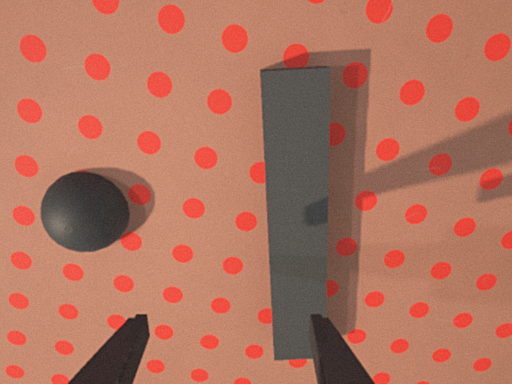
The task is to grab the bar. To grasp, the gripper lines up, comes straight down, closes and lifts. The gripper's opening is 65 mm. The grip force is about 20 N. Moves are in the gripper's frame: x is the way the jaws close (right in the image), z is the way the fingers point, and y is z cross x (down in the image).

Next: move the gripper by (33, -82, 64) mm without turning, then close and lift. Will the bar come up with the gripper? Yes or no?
Yes

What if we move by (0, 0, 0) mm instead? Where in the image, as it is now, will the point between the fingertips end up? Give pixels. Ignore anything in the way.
(229, 324)

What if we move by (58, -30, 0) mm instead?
(380, 261)

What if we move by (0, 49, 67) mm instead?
(237, 311)
